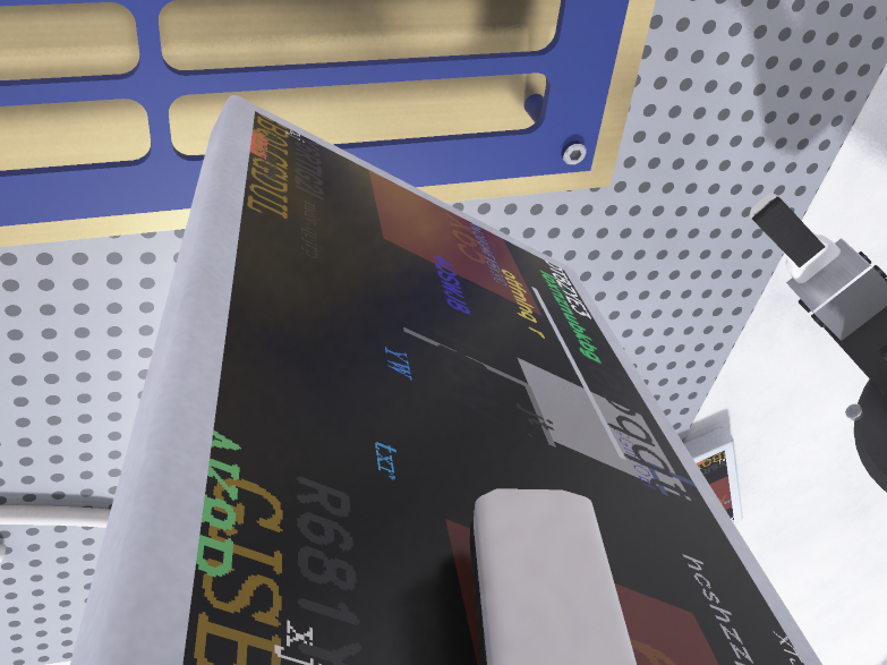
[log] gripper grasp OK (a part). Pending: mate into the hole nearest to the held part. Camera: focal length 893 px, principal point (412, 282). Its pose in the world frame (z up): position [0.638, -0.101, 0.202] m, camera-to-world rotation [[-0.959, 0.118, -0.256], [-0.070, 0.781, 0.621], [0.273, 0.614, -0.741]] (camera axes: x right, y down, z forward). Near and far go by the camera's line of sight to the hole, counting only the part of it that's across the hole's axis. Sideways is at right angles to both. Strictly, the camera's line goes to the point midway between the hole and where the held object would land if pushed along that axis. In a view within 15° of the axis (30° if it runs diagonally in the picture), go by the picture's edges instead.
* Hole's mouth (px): (369, 116)
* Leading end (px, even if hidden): (403, 205)
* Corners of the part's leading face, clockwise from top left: (235, 100), (565, 270), (547, 295), (219, 132)
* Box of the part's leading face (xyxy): [219, 100, 565, 295]
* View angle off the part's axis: 23 degrees
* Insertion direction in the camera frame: [-0.27, -0.61, 0.74]
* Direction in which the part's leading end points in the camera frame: [-0.12, -0.45, 0.88]
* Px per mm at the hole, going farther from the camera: 4.6
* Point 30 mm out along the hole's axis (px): (413, 204)
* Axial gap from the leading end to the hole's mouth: 24.2 mm
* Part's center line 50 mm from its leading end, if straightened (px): (506, 419)
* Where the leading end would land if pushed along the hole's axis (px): (369, 135)
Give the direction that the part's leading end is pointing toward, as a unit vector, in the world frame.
[-0.17, 0.20, -0.97]
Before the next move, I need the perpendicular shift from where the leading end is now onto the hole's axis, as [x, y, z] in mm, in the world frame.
[0.2, -4.2, 0.0]
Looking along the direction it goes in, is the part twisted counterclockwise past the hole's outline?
No.
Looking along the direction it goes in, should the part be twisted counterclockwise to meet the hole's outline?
Yes.
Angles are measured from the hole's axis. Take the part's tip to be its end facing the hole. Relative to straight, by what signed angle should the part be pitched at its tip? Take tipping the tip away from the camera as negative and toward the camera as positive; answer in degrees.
+15°
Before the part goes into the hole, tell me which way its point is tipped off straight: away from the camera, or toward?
Away
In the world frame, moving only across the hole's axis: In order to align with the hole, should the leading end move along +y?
No
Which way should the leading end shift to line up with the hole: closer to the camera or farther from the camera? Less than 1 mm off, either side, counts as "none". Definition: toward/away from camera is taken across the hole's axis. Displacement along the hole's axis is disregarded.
Closer
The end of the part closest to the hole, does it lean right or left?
It leans right.
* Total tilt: 15 degrees
